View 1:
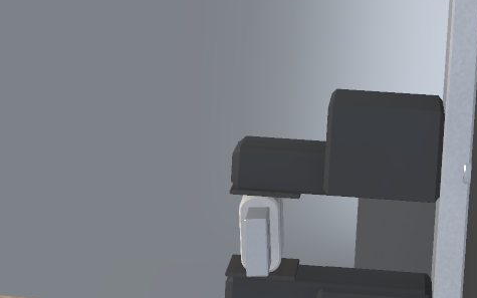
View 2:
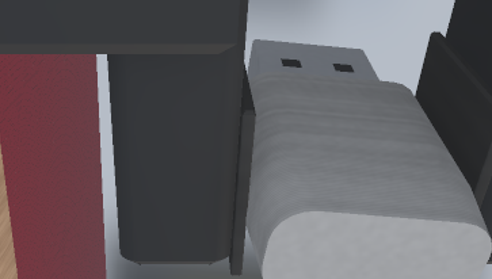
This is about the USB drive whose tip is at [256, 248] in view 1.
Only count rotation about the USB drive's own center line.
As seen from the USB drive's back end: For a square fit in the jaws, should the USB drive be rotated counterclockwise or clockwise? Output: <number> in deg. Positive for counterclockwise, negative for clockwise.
5
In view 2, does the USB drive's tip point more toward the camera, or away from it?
away
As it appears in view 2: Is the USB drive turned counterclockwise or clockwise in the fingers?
clockwise
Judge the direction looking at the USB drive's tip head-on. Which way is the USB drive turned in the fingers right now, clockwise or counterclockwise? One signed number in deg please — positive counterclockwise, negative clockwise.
5
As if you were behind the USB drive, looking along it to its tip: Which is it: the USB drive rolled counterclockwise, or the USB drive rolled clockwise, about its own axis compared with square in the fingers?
clockwise
